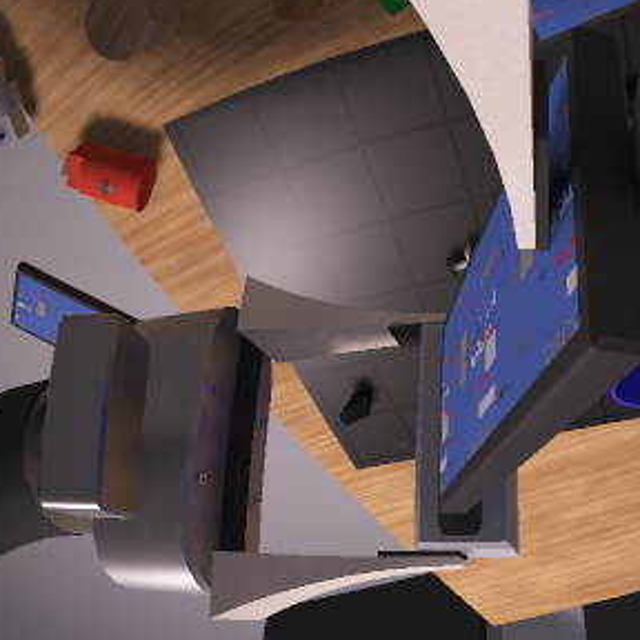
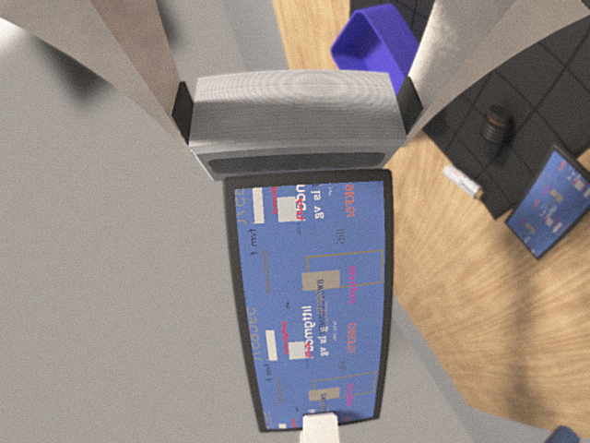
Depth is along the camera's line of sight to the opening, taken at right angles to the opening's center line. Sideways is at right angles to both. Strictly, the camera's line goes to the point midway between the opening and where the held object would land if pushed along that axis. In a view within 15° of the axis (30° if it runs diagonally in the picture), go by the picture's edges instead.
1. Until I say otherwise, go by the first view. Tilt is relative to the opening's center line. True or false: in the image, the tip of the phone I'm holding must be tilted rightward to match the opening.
True
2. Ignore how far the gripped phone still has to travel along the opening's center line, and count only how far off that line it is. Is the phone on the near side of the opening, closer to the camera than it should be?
No
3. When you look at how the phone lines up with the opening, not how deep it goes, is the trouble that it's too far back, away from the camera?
Yes
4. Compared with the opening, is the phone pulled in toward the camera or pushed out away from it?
Pushed out
